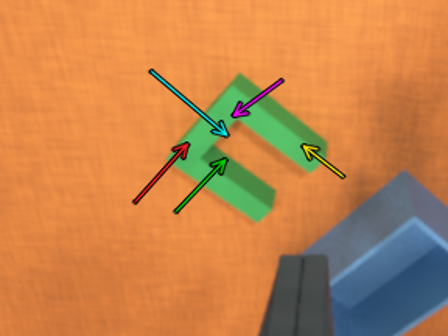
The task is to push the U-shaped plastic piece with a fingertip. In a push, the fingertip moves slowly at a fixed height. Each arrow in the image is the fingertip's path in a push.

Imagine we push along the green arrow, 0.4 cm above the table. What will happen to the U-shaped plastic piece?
It slides along with almost no turn.
